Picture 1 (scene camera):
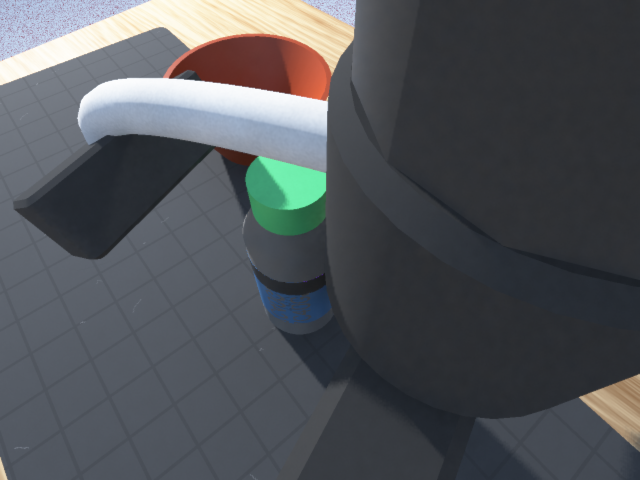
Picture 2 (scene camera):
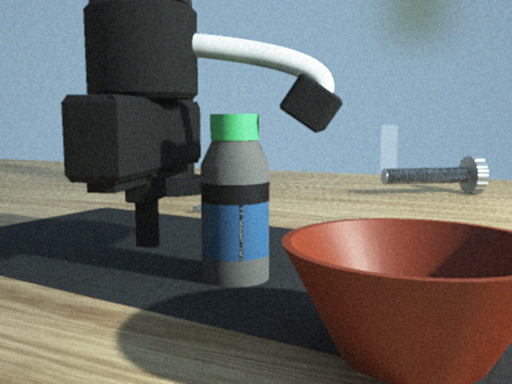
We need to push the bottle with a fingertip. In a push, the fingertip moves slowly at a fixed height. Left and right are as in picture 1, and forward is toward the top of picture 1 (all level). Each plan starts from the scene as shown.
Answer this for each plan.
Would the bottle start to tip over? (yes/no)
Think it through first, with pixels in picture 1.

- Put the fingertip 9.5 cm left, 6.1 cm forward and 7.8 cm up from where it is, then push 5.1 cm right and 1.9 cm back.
Center of mass: (296, 257)
Path: (155, 148) to (291, 187)
The push is 9.1 cm up, and the edge of the base is 2.0 cm past the center of mass.
Tipping takes table friction over about 0.2, and most tables have more.
Answer: yes

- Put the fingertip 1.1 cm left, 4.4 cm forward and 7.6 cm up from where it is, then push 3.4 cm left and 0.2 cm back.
Center of mass: (296, 257)
Path: (386, 186) to (287, 190)
The push is 8.9 cm up, and the edge of the base is 2.0 cm past the center of mass.
Tipping takes table friction over about 0.2, and most tables have more.
Answer: yes
